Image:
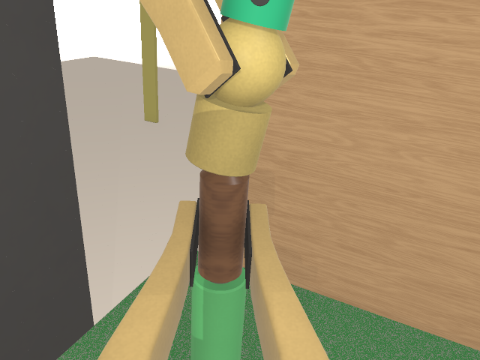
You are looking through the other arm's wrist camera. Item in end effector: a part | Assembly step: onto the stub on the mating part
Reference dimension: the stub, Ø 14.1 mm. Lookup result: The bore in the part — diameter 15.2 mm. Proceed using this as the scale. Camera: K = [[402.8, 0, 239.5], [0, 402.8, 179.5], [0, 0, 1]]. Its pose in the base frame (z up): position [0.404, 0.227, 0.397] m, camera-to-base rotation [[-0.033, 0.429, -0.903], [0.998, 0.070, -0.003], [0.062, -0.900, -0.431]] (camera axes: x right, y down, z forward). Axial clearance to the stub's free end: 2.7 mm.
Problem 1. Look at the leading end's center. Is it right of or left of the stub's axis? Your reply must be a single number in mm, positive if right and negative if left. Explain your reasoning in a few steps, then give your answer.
Leading end at (220, 160), stub at (225, 168)
Gap along the axis ≈ 2.7 mm
Pushed straight on, it lands at (220, 169)
Its miss has a component of 4.5 px left
Scale that way ≈ 3.57 px/mm
Offset = 4.5 / 3.57 = 1.3 mm
Final answer: -1.3

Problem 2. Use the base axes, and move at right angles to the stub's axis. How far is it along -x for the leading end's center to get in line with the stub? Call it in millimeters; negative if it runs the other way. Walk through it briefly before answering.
Move right ≈ 1.3 mm, along [-0.05, 1.00, 0.00]
Move farther from the camera ≈ 1.3 mm, along [-1.00, -0.05, -0.02]
x: 1.3 × -0.05 + 1.3 × -1.0 = -1.4 mm
Final answer: 1.4

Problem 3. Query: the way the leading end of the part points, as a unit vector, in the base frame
[0.01, -0.17, -0.99]

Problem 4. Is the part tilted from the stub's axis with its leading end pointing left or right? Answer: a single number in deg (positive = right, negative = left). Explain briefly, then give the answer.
Leading end at (220, 160)
30 mm back along its center line: (246, 50)
If it were straight, that would be at (225, 46)
The difference has a component of 21.0 px right
At about 4.08 px/mm, that's 21.0 / 4.08 = 5.1 mm
Its back end leans asin(5.1 / 30) = 10° that way, so its leading end points left
Final answer: -10

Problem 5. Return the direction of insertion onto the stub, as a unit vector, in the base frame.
[0.02, 0.00, -1.00]
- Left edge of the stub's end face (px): (207, 167)
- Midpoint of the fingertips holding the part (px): (251, 83)
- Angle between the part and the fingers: 50 degrees
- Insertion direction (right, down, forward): [-0.06, 0.91, 0.41]
